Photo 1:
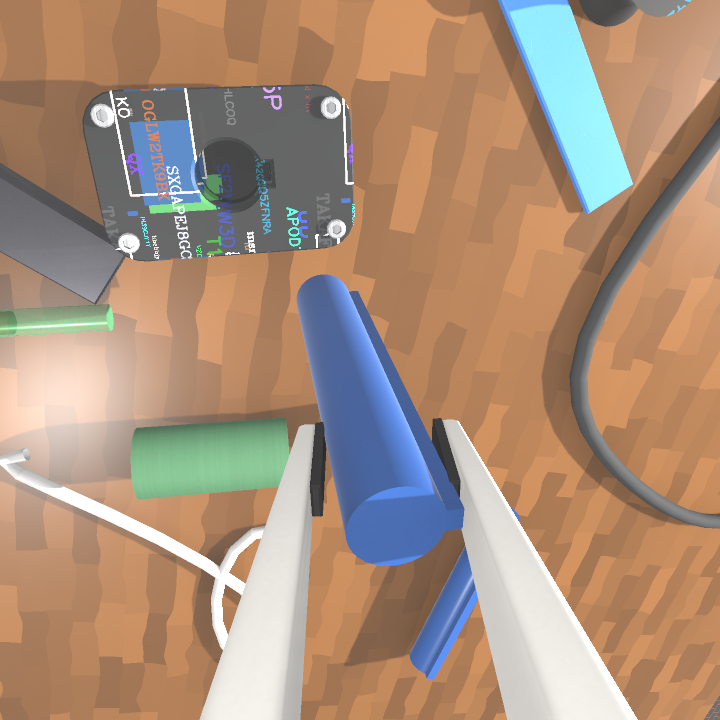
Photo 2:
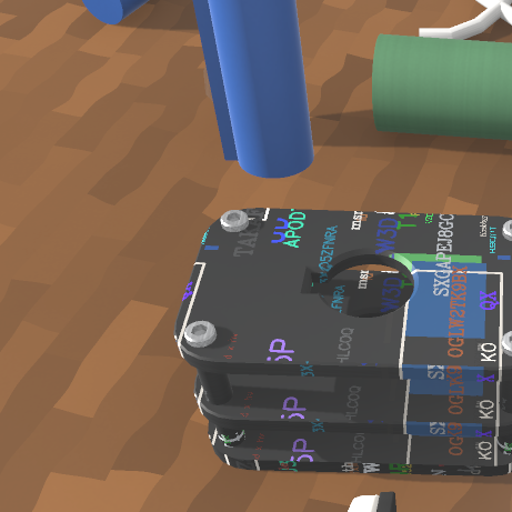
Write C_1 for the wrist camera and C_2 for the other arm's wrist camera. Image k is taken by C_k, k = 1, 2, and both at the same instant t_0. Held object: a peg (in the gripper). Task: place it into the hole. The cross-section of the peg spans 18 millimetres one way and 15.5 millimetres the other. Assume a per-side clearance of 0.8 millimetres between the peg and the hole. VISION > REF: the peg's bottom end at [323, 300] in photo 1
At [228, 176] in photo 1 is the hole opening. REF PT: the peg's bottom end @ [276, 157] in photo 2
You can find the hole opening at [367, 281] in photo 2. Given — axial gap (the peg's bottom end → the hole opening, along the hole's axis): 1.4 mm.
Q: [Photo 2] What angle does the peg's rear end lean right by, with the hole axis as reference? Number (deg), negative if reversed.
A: 1

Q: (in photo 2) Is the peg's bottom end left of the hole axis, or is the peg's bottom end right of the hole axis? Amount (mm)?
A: 14.1 mm left

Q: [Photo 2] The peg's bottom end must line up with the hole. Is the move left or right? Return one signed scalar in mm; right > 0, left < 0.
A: 14.1

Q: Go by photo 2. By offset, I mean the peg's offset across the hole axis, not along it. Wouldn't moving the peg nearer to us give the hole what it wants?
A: Yes

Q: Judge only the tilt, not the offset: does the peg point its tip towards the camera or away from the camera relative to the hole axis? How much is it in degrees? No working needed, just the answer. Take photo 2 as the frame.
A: 3° towards

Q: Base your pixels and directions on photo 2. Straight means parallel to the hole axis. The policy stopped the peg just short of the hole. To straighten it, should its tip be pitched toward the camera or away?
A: Its tip should be pitched away from the camera.
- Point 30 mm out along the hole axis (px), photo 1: [225, 193]
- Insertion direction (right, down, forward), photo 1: [-0.19, -0.42, 0.89]
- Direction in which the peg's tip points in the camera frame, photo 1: [-0.18, -0.46, 0.87]
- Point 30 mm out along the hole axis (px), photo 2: [353, 144]
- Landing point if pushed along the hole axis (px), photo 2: [277, 162]
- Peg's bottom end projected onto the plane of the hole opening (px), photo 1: [322, 298]

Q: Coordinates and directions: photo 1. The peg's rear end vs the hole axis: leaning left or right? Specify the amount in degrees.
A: 1° left

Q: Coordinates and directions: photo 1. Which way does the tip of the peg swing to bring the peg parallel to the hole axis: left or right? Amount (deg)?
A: 1° left

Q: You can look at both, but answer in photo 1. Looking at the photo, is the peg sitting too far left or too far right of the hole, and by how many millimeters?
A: Too far right, 23.6 mm

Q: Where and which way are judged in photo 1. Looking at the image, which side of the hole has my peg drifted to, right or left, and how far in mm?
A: Right, 23.6 mm
